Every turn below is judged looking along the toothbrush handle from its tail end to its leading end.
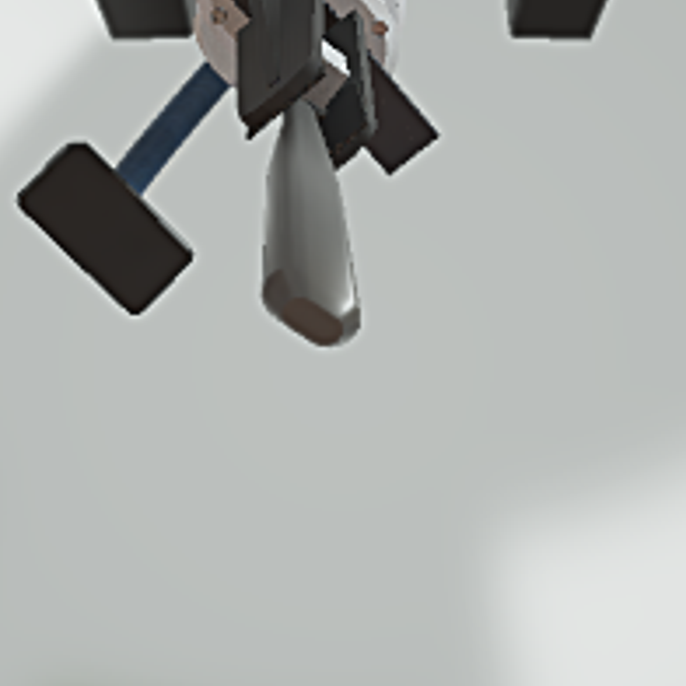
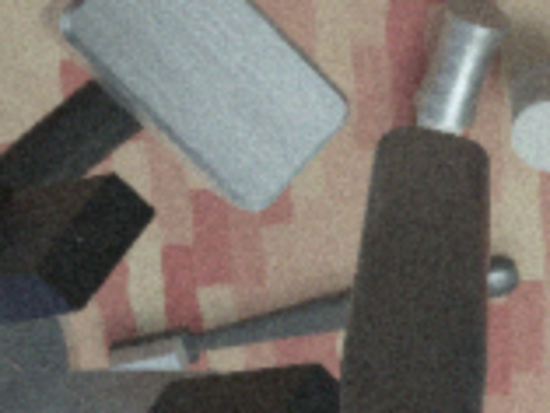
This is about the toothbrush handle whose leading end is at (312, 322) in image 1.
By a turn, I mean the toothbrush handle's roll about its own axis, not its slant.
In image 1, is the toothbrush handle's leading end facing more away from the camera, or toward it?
toward

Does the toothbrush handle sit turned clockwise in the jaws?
yes
